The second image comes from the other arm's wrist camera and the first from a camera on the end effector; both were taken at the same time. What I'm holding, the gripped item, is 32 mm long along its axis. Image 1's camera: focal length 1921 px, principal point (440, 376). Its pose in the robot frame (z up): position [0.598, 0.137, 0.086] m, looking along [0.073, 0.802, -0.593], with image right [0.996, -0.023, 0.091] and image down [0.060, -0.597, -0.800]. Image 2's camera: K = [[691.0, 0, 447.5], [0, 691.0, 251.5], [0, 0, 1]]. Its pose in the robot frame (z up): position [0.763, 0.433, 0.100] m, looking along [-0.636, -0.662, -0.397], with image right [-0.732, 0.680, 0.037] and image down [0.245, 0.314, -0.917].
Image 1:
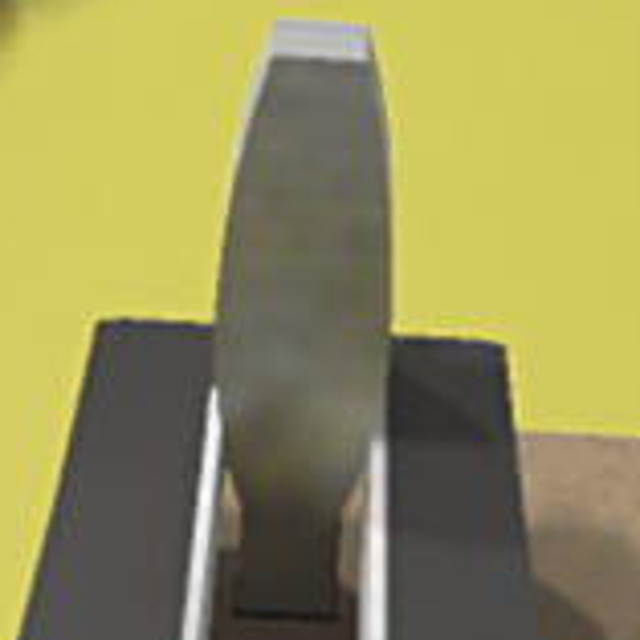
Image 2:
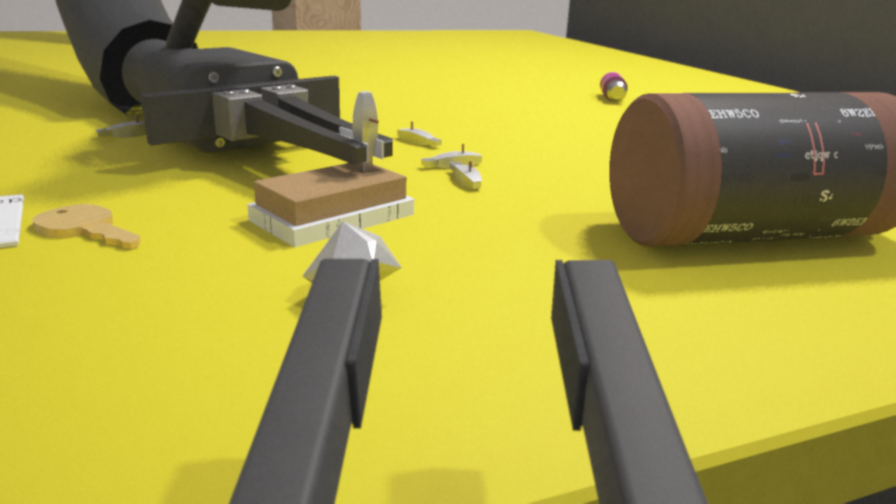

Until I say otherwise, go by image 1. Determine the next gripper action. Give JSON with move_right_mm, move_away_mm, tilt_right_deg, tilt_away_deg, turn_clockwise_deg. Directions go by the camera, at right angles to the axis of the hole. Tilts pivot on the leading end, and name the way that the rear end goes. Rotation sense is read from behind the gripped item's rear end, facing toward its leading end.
{"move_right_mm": 0.0, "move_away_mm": 0.0, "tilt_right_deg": 0, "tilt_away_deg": 0, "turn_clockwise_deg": 0}

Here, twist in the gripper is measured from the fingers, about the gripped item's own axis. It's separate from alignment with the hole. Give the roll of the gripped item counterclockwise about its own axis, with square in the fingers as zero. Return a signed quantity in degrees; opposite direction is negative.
0.0

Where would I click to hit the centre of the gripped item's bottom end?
(287, 593)

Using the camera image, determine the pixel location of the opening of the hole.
(286, 595)

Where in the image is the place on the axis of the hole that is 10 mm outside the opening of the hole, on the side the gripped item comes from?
(295, 446)

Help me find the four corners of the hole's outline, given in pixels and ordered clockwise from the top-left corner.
(236, 570), (339, 575), (338, 621), (232, 615)

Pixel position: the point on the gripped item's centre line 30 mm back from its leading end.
(317, 82)

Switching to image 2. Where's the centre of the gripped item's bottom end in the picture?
(365, 170)

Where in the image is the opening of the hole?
(365, 170)

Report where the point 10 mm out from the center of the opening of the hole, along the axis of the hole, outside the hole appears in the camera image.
(365, 147)

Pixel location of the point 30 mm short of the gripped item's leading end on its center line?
(365, 97)

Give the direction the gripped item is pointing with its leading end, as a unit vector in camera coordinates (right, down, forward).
[-0.04, 0.92, 0.40]

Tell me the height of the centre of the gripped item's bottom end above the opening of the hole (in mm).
0.2 mm

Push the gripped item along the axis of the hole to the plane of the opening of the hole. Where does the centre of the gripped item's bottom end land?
(365, 170)

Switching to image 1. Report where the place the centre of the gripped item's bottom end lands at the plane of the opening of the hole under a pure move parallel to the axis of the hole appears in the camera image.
(286, 595)
